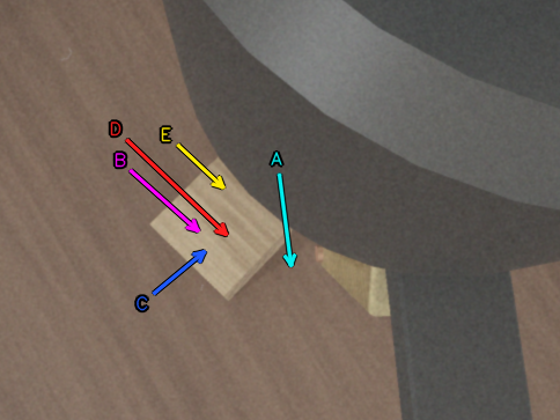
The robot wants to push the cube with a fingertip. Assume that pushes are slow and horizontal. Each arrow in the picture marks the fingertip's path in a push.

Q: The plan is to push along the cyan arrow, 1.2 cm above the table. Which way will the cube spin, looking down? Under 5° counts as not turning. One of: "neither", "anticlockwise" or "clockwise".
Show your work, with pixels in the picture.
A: The push goes from (279, 174) to (291, 265).
In the picture, it goes mostly down.
The center of mass is at (225, 232).
The push's line passes right of the center of mass.
Pushing down, right of the center of mass, turns it clockwise.
Answer: clockwise
